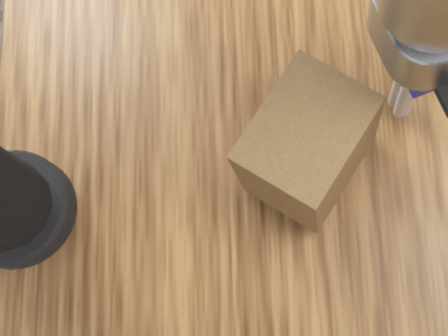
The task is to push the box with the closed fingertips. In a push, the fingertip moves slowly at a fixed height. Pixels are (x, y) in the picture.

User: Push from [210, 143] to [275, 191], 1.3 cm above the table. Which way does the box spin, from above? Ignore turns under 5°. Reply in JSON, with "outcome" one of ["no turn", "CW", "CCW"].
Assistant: {"outcome": "CCW"}

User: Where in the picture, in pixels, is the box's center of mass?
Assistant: [308, 147]

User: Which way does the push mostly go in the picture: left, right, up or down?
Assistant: right
